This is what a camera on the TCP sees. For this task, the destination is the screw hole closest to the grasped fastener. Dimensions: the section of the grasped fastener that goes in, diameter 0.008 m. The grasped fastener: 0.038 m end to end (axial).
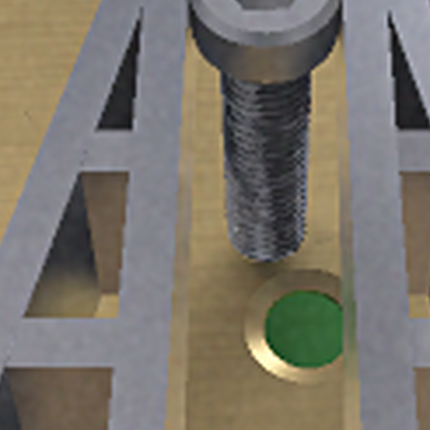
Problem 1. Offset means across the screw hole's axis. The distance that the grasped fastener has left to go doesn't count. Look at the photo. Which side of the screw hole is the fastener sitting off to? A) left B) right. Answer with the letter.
A

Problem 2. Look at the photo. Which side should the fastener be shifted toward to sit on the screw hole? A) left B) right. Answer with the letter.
B

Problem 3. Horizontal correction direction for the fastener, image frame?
right

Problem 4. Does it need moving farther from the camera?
No.

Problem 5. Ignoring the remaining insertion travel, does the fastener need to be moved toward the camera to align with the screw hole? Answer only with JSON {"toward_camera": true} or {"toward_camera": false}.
{"toward_camera": true}
